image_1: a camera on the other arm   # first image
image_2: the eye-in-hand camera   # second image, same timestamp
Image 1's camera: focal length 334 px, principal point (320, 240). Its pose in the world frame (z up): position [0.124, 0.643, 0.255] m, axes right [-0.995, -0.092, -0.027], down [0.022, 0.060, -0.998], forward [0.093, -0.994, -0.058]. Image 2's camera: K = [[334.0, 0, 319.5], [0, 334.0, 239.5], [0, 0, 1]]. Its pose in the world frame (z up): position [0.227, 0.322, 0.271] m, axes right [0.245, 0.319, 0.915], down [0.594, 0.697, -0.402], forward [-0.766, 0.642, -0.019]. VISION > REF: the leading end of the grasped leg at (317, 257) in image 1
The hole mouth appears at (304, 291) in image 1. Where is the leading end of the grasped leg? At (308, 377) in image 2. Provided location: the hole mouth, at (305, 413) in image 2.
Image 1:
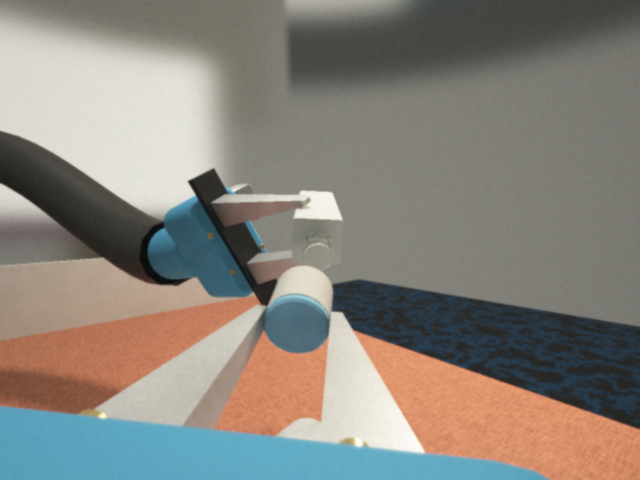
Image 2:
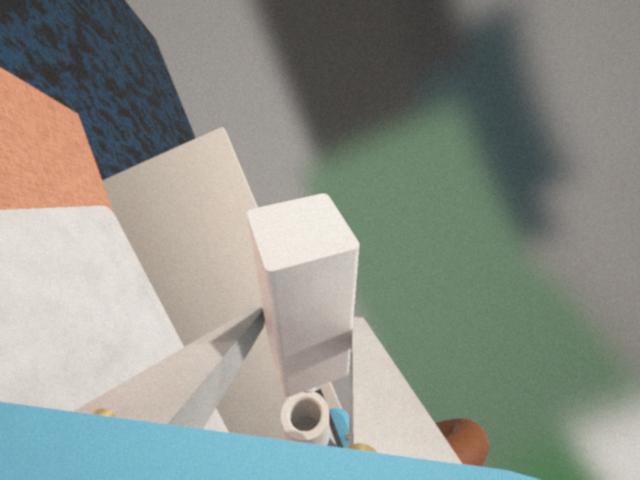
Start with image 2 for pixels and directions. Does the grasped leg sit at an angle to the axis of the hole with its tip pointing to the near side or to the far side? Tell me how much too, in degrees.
Far side, 6 degrees
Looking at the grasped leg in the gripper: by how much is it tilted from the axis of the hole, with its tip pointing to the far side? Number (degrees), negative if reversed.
+6
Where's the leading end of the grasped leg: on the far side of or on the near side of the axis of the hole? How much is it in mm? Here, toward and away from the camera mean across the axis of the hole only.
Far side, 4.2 mm
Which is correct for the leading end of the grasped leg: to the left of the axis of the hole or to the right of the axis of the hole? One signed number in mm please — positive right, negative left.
+3.0
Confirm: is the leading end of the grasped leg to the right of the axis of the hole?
Yes
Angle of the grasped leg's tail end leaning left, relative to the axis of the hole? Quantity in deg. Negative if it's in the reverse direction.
0
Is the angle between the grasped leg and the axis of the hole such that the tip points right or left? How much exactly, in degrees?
0 degrees
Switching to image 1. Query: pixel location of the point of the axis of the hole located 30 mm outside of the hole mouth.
(311, 262)
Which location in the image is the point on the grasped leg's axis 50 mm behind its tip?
(316, 226)
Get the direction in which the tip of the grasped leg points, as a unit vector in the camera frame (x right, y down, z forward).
[0.03, 0.36, -0.93]
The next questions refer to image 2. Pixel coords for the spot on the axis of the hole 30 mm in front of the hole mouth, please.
(302, 384)
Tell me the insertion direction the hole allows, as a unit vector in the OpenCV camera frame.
[0.02, 0.79, 0.62]
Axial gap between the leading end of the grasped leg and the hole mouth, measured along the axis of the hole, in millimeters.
28.0 mm
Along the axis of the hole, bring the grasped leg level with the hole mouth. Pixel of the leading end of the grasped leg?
(310, 405)
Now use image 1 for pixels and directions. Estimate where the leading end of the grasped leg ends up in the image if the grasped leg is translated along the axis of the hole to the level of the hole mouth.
(312, 284)
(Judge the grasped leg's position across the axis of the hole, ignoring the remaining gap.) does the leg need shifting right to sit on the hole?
no
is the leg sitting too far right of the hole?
yes
